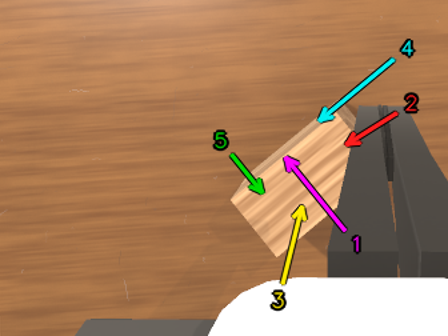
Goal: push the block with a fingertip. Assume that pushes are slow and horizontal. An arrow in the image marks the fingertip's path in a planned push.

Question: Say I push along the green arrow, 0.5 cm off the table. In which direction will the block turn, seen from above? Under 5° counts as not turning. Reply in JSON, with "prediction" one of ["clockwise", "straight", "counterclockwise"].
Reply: {"prediction": "counterclockwise"}
